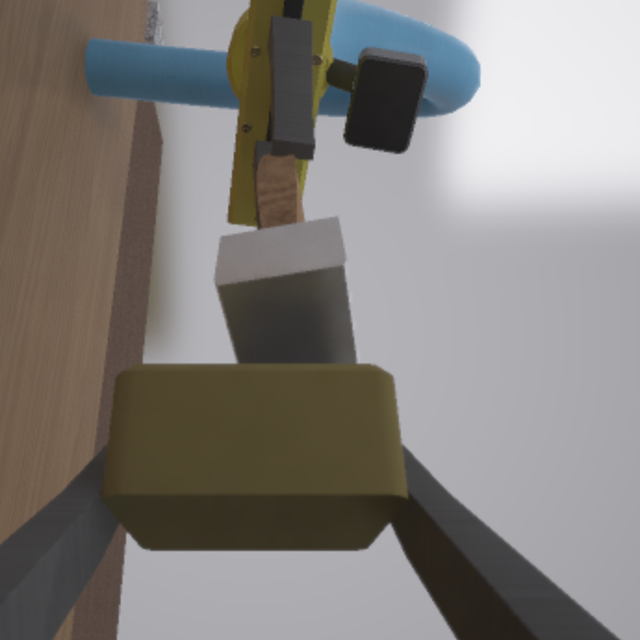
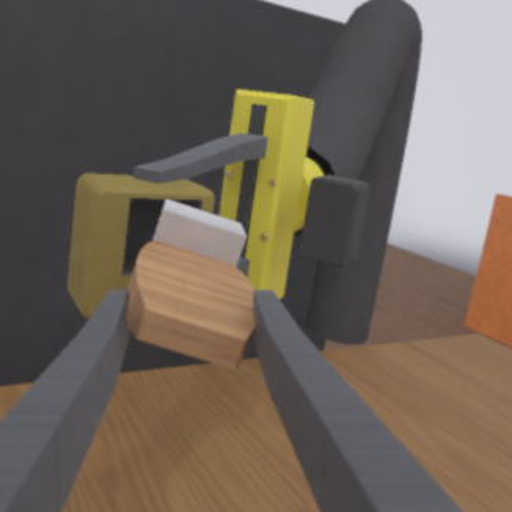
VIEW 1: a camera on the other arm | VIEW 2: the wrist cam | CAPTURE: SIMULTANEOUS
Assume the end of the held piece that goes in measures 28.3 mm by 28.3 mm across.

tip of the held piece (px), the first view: (290, 327)
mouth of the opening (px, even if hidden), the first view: (285, 404)
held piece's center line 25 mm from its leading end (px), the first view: (288, 270)
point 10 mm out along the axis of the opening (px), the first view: (284, 362)
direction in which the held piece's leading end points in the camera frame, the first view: [-0.03, 0.58, -0.81]
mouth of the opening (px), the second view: (163, 237)
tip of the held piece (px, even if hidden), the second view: (191, 246)
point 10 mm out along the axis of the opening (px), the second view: (173, 244)
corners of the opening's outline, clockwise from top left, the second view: (132, 200), (200, 202), (191, 271), (124, 273)
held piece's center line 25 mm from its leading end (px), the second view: (191, 266)
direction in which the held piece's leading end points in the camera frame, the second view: [0.00, -0.14, 0.99]
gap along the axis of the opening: 16.5 mm
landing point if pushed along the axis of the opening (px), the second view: (173, 234)
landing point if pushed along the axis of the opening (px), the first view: (292, 396)
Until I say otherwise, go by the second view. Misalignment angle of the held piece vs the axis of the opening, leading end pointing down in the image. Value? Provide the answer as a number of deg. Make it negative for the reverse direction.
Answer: +5
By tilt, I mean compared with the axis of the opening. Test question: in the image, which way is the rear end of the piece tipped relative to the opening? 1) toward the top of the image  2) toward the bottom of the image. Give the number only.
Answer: 1
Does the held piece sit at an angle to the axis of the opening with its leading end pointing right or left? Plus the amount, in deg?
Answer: 25 degrees right
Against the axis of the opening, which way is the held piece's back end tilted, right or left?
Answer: left
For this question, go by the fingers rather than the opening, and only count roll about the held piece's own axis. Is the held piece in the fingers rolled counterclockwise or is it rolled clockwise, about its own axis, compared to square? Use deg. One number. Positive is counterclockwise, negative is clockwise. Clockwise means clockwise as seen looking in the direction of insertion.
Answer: -18
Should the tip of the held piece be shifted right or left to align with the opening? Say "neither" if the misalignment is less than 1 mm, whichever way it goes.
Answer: left
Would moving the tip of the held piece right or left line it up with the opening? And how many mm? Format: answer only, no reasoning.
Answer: 4.4 mm left
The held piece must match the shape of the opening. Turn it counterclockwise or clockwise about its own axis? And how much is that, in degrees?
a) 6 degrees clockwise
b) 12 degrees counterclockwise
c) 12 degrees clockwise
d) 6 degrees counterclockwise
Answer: b
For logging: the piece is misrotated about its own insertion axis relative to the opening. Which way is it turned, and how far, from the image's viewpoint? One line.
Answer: clockwise 12 degrees
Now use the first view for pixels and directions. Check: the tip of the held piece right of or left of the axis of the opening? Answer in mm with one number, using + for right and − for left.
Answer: +1.5
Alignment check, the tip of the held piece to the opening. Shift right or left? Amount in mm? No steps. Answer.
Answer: 1.5 mm left
